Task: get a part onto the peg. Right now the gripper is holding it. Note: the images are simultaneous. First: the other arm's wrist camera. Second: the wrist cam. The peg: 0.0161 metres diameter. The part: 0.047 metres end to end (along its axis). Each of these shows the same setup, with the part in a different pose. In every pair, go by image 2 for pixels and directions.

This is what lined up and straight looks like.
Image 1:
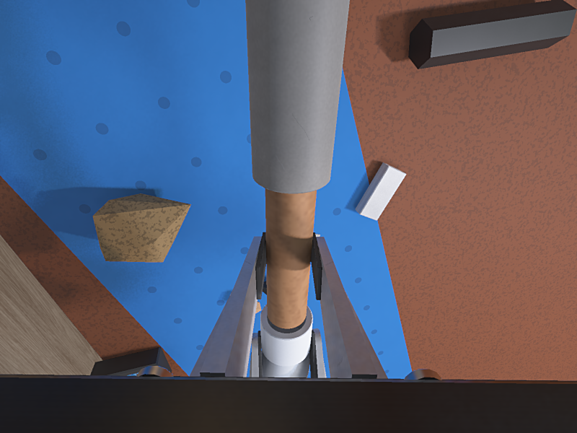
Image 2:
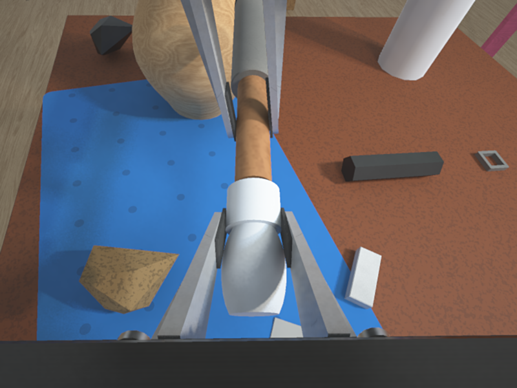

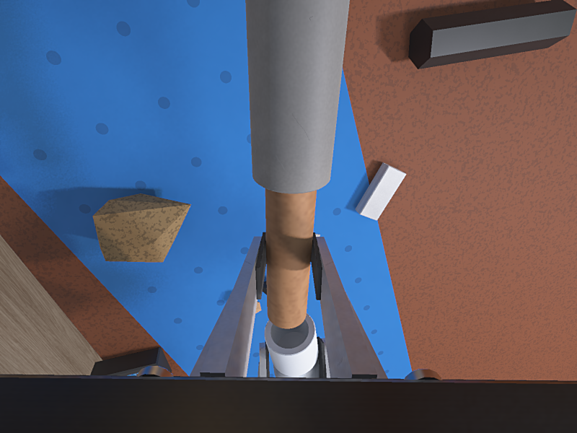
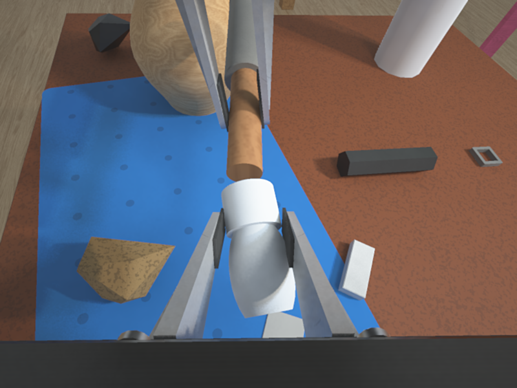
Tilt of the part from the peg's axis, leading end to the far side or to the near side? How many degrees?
near side, 4 degrees

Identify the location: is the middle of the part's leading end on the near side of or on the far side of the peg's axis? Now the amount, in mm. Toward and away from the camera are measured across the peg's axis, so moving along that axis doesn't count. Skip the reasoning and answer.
near side, 2 mm

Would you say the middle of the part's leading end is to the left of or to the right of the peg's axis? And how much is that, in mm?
right, 1 mm

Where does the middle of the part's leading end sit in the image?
(247, 190)

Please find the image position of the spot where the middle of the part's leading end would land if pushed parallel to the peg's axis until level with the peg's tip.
(247, 171)

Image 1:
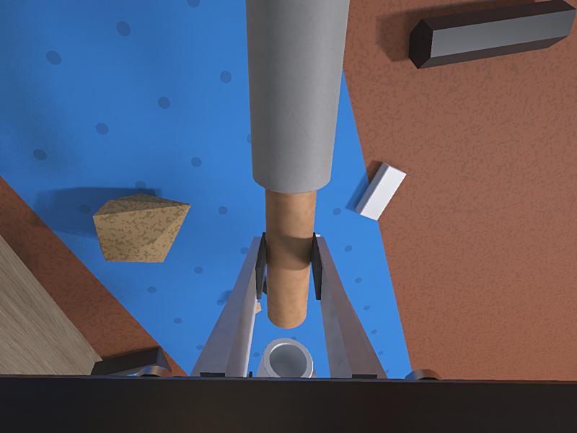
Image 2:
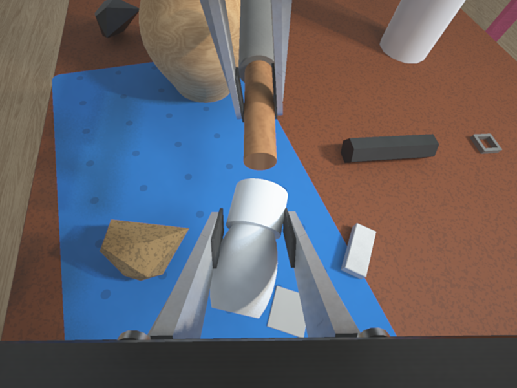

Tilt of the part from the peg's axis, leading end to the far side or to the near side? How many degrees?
near side, 1 degree

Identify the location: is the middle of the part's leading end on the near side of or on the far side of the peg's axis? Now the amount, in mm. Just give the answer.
near side, 9 mm

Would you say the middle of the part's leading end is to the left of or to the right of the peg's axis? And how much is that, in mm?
right, 1 mm

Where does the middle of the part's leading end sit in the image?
(261, 191)

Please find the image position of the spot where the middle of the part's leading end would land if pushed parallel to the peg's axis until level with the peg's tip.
(261, 151)

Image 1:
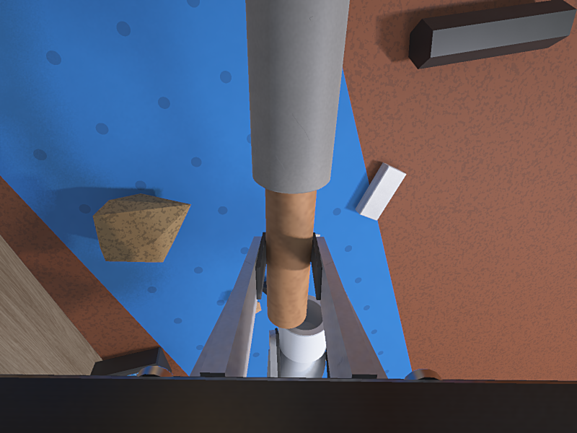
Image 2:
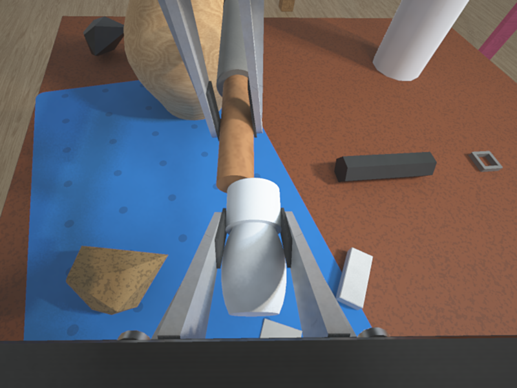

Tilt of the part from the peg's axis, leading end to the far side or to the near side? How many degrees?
0 degrees

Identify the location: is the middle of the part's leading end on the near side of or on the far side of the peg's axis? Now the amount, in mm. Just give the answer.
0 mm

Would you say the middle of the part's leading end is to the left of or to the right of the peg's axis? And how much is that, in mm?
right, 8 mm

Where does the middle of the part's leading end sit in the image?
(253, 191)

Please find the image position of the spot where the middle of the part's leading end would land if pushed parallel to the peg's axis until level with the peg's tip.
(253, 186)

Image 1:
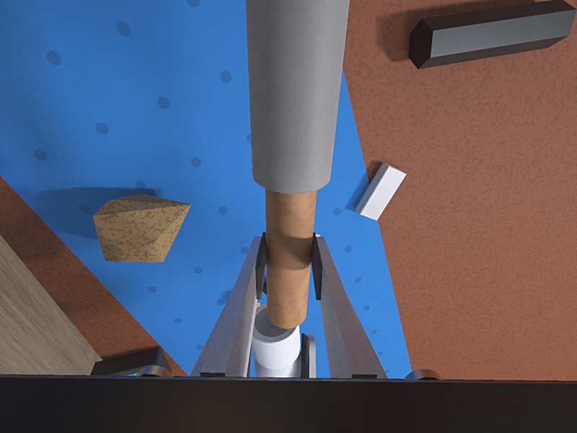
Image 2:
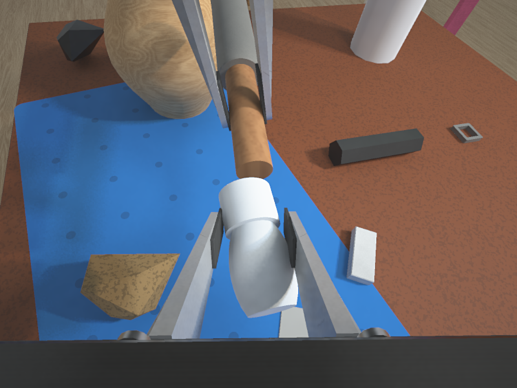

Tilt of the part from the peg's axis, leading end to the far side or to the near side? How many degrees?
far side, 1 degree

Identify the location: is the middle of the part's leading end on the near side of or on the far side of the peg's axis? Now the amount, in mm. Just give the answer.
far side, 2 mm

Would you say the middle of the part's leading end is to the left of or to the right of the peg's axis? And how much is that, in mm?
left, 6 mm

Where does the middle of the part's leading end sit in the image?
(244, 192)

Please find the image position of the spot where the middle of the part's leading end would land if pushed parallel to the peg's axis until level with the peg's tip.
(242, 176)

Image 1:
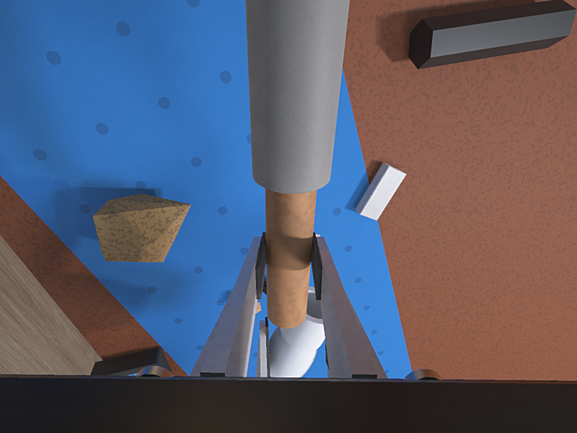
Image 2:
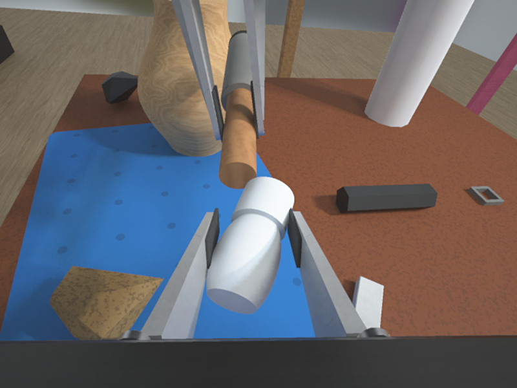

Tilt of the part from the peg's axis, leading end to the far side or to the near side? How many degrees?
far side, 1 degree

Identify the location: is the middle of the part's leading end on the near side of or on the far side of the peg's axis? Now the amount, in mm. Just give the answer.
far side, 7 mm

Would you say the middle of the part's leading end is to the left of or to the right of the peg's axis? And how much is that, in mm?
right, 13 mm

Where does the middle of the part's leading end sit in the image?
(269, 195)

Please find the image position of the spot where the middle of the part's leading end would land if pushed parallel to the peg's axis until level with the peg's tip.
(268, 187)
